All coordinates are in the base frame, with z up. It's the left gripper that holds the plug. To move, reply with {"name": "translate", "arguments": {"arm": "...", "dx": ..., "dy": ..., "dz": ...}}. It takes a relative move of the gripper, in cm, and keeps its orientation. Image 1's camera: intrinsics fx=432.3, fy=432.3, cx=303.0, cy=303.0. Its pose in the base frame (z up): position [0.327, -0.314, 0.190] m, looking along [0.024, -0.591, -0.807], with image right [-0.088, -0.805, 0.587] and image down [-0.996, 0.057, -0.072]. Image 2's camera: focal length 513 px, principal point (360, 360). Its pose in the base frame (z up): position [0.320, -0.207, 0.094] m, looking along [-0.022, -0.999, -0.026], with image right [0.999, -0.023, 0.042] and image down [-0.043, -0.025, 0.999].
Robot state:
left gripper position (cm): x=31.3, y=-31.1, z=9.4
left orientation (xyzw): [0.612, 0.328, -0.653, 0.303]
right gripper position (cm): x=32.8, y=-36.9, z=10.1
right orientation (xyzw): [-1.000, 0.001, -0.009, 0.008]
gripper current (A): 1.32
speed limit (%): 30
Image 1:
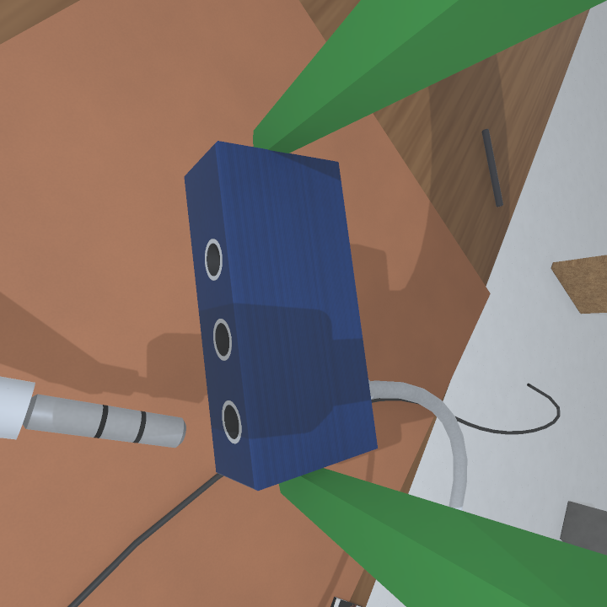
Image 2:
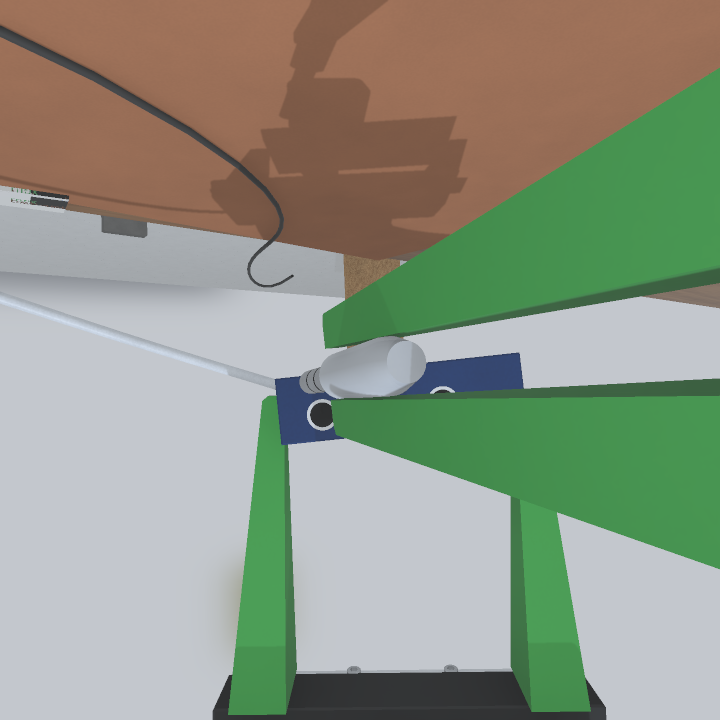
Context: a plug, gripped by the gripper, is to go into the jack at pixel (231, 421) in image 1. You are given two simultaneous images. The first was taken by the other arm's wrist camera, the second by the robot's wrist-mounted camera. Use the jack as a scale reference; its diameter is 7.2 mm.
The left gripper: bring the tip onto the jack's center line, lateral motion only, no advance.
{"name": "translate", "arguments": {"arm": "left", "dx": 0.2, "dy": 0.0, "dz": 1.0}}
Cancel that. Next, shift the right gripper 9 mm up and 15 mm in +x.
{"name": "translate", "arguments": {"arm": "right", "dx": 1.5, "dy": 0.0, "dz": 0.9}}
